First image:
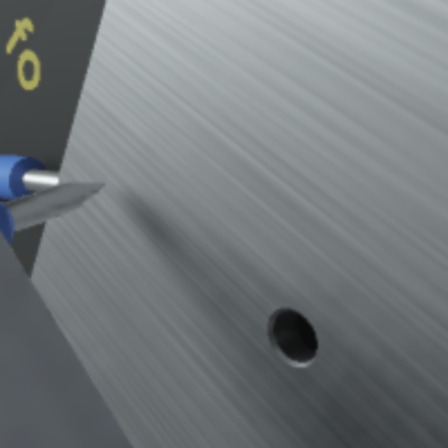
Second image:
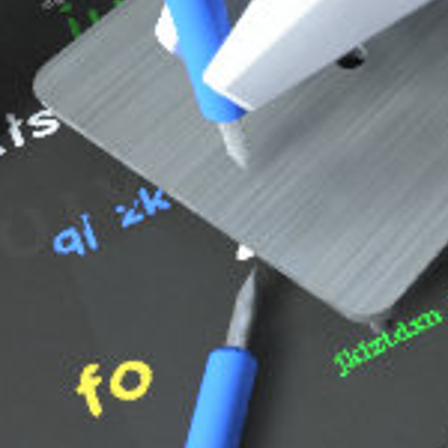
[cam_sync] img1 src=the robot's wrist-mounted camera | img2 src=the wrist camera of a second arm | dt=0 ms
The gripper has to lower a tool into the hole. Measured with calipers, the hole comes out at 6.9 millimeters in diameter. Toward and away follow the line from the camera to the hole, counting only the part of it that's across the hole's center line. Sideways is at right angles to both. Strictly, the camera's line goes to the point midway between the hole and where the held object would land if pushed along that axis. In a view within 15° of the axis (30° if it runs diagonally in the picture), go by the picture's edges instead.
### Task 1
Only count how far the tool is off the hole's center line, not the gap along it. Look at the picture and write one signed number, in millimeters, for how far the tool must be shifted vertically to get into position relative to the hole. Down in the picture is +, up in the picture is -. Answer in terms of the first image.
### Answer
+27.7 mm
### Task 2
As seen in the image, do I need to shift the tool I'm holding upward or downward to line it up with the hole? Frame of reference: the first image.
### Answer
downward
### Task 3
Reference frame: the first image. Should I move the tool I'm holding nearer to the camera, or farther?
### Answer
I should move it nearer.
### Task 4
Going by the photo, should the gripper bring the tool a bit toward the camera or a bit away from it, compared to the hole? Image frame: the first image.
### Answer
A bit toward the camera, 27.5 mm.
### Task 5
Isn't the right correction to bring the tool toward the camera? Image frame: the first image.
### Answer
Yes
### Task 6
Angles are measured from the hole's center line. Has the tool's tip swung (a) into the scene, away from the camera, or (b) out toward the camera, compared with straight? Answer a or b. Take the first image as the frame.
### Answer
a
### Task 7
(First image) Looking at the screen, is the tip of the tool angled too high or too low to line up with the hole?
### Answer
Too high
